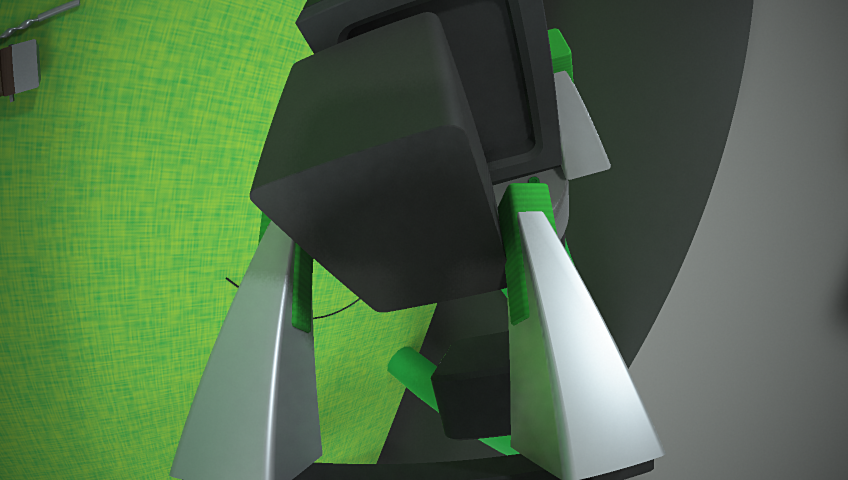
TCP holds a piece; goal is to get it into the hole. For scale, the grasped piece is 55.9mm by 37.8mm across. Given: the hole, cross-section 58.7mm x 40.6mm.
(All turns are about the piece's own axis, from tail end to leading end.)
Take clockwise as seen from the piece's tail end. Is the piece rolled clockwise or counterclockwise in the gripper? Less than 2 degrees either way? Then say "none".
counterclockwise
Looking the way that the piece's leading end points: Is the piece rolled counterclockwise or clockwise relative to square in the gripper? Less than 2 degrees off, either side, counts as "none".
counterclockwise
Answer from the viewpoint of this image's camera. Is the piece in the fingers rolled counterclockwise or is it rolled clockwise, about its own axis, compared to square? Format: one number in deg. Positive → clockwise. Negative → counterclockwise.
-20
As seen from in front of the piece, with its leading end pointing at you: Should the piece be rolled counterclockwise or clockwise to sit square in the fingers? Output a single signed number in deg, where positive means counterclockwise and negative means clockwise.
20
